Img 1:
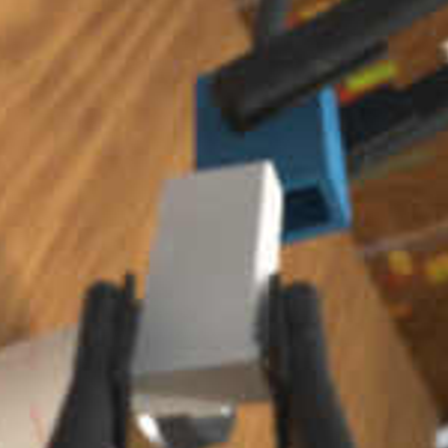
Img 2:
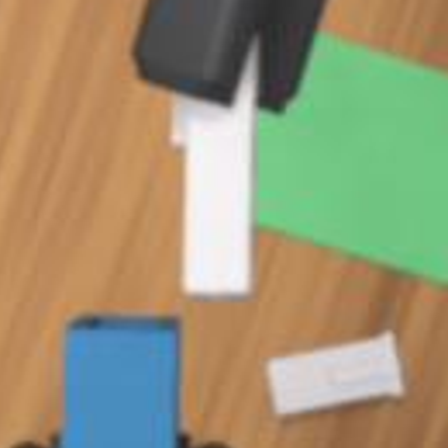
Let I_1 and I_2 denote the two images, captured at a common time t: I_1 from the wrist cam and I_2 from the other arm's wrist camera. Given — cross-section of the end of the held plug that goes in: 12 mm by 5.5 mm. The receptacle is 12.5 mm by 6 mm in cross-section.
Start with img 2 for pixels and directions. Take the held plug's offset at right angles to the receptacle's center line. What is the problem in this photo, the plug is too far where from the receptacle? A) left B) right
B
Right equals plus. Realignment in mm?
-7.9 mm
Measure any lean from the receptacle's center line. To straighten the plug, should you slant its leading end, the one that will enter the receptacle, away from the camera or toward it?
away
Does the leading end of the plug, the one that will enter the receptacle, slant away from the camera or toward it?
toward
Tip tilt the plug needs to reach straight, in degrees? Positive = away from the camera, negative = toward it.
+5.7°
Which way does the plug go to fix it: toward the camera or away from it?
Toward the camera, 3.1 mm.
